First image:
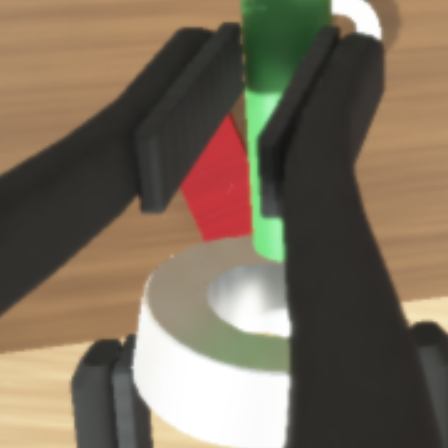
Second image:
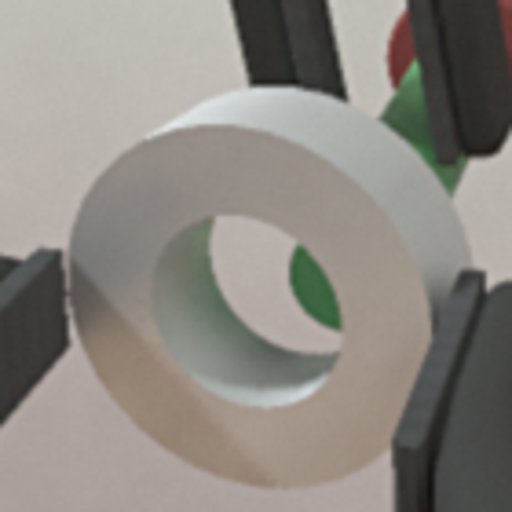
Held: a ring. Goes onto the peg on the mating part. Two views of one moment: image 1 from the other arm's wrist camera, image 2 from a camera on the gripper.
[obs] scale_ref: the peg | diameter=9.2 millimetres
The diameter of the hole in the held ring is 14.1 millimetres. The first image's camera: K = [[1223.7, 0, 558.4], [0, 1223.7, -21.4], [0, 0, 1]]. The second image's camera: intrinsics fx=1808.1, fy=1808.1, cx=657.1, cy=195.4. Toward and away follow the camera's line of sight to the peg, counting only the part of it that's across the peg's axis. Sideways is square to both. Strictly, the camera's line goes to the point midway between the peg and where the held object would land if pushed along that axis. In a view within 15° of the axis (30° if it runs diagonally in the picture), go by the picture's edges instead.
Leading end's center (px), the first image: (274, 298)
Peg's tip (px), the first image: (297, 240)
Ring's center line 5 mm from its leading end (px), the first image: (267, 338)
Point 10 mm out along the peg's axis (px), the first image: (301, 322)
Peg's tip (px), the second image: (349, 277)
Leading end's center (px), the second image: (300, 264)
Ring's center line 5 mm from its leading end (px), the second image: (269, 291)
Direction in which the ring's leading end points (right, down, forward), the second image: [0.24, -0.34, 0.91]
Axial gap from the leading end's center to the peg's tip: 5.1 mm
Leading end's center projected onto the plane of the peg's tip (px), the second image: (316, 239)
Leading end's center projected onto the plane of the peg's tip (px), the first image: (272, 254)

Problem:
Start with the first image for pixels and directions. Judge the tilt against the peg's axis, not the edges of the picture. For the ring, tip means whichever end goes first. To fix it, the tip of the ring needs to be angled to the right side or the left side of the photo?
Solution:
It needs to be angled to the left side.

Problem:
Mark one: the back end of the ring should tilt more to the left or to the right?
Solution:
right

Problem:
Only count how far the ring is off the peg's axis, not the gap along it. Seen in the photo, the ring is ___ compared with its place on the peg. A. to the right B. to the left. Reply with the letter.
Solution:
B

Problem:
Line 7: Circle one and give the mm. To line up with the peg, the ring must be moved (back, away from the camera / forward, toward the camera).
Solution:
Back, away from the camera, 2.7 mm

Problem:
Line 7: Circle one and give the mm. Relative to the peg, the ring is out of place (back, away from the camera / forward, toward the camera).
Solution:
Forward, toward the camera, 2.7 mm

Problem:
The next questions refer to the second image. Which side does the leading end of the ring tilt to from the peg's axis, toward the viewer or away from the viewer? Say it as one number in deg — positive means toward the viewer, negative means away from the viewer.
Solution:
7

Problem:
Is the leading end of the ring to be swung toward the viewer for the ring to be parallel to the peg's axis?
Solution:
No
